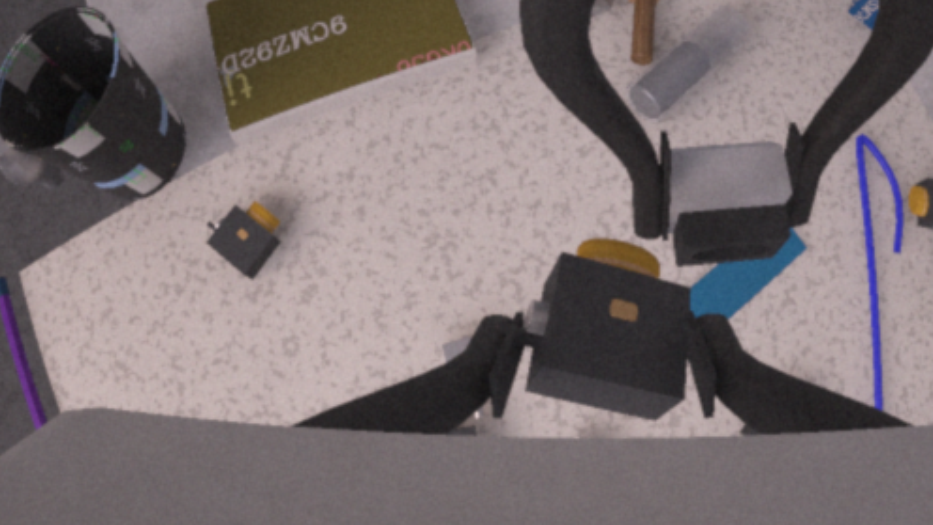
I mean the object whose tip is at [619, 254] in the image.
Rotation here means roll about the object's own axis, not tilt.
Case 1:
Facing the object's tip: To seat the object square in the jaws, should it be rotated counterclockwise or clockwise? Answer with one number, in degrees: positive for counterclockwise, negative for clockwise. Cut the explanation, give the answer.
-20.0
